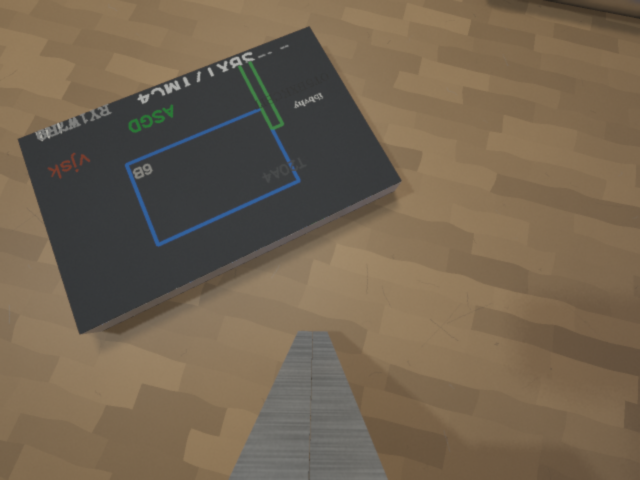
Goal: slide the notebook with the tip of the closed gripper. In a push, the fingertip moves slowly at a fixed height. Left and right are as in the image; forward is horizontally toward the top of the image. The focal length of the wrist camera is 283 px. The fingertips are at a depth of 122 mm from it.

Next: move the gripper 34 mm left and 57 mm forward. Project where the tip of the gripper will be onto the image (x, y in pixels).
(241, 208)

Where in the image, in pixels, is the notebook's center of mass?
(214, 166)

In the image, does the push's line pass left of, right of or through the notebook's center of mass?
Through it

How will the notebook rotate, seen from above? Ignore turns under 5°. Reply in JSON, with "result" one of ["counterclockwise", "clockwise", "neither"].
{"result": "neither"}
